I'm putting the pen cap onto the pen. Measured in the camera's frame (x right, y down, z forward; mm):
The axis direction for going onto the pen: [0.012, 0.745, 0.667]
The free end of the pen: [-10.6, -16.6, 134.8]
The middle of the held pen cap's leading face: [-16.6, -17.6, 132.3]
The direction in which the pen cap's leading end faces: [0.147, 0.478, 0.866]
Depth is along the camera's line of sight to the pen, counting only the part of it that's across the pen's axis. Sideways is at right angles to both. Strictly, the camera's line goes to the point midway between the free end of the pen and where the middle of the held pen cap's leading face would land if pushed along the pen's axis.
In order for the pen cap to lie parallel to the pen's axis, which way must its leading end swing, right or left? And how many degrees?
left, 10 degrees

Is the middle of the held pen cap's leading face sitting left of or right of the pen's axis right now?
left

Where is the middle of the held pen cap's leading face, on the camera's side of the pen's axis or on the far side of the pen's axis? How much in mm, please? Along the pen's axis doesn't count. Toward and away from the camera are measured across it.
camera's side, 0.4 mm

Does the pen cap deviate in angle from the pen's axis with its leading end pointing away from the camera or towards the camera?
away
